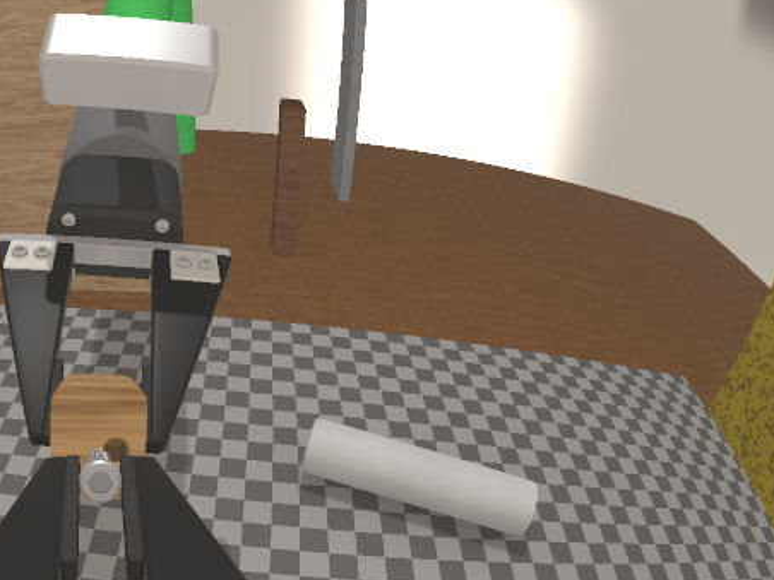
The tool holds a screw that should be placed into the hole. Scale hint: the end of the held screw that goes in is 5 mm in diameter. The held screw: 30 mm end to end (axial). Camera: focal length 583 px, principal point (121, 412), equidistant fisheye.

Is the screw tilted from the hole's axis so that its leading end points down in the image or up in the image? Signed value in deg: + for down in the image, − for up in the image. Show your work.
Leading end at (99, 459)
30 mm back along its center line: (100, 482)
If it were straight, that would be at (100, 496)
The difference has a component of 14.5 px up in the image
At about 5.4 px/mm, that's 14.5 / 5.4 = 2.7 mm
Its tail end leans asin(2.7 / 30) = 5° that way, so its leading end points down in the image
=> 5
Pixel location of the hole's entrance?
(116, 451)
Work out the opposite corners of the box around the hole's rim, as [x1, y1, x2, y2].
[103, 439, 128, 462]
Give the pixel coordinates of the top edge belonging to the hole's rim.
(116, 439)
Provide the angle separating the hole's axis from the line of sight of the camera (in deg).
12°
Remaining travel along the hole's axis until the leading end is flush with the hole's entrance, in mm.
Can't tell exactly when looking along the axis: probably 3 to 18 mm. A look from the side would help.
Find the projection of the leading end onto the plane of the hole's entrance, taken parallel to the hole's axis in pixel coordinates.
(99, 452)
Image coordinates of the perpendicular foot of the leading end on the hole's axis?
(117, 457)
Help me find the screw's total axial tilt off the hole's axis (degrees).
5°
